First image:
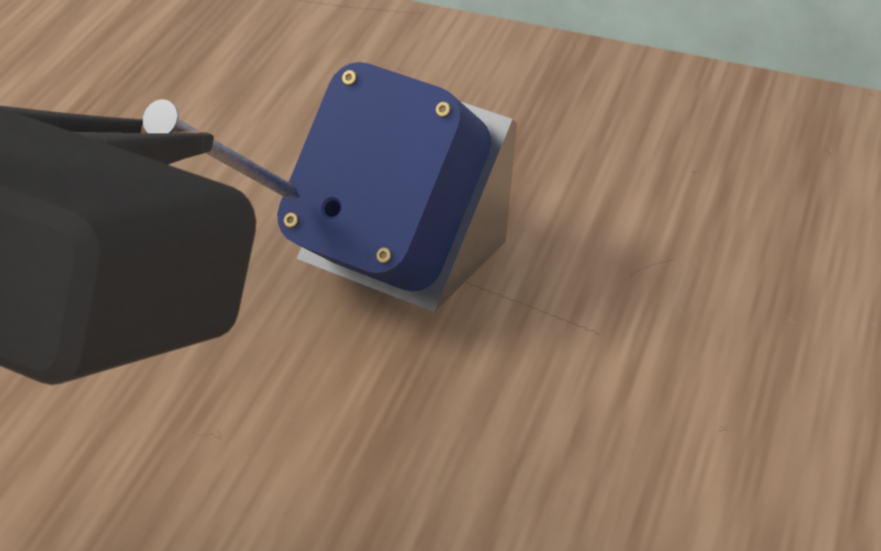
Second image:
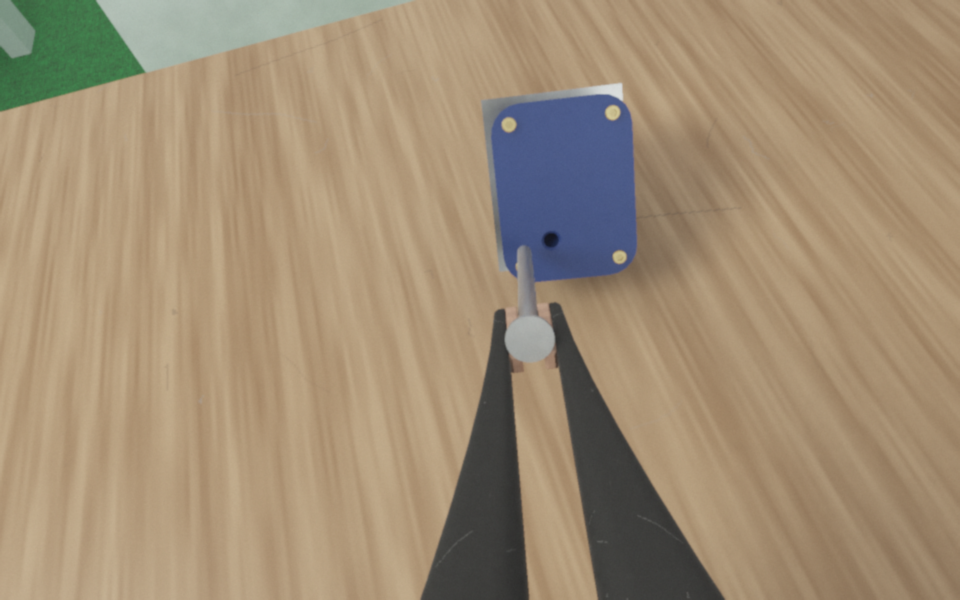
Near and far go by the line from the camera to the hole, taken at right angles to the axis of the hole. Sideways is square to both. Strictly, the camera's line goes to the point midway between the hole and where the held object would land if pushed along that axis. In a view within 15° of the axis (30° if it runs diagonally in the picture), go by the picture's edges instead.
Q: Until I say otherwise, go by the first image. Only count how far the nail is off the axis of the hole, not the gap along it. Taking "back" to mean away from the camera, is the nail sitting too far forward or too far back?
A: too far back

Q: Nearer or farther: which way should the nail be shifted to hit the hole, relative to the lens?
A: Nearer

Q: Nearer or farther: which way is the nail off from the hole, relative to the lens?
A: Farther
